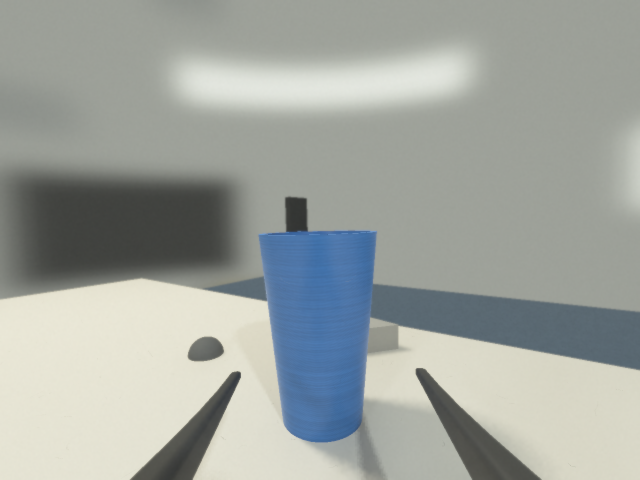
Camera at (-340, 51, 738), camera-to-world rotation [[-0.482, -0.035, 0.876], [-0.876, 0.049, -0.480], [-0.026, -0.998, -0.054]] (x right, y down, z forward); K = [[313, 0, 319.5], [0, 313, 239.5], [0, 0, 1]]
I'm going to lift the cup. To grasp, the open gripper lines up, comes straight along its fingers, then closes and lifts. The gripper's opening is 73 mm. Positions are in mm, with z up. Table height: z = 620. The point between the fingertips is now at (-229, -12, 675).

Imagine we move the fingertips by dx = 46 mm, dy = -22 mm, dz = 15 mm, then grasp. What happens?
It's held firmly, and lifts cleanly.

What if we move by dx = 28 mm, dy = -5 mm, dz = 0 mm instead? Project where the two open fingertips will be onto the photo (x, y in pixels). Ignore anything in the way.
(235, 349) and (380, 347)

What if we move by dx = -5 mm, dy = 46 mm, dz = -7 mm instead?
(110, 435) and (326, 432)

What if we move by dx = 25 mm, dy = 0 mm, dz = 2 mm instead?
(227, 348) and (376, 345)

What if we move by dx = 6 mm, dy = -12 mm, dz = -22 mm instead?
(266, 408) and (425, 405)

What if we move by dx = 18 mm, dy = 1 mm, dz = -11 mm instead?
(229, 382) and (384, 379)

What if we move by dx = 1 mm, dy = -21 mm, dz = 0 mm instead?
(286, 362) and (446, 359)

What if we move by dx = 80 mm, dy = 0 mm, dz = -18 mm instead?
(209, 351) and (322, 349)

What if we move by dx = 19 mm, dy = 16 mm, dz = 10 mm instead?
(194, 344) and (357, 341)
